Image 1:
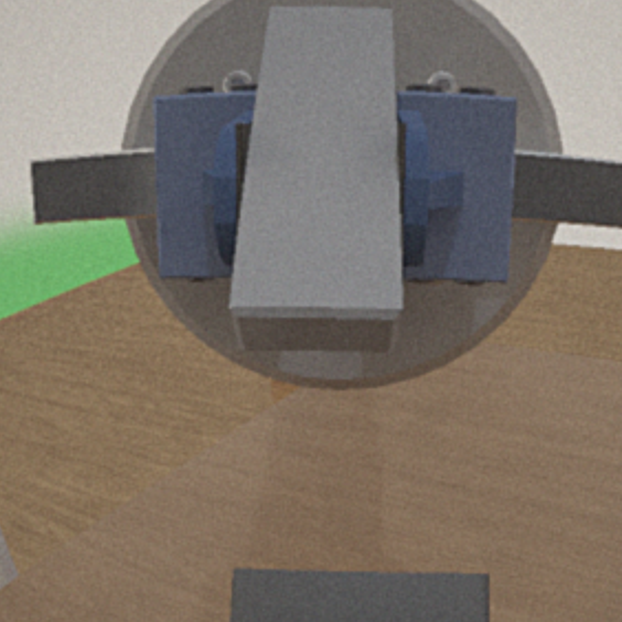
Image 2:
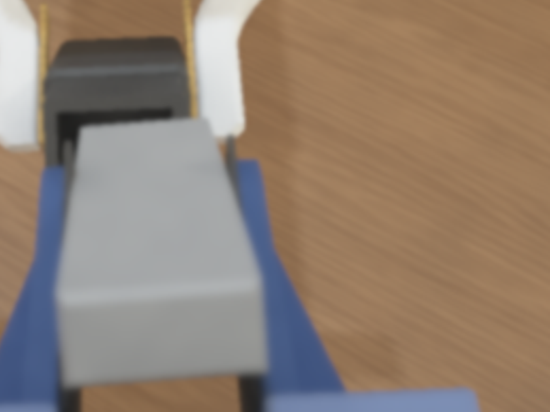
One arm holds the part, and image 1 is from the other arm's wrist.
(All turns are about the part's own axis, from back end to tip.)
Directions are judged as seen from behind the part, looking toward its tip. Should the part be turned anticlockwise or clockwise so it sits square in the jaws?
clockwise
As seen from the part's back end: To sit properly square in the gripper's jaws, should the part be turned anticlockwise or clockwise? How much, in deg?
2.0° clockwise
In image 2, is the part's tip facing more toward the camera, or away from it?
away
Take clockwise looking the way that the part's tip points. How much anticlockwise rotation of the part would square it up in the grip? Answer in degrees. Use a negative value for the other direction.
-2.0
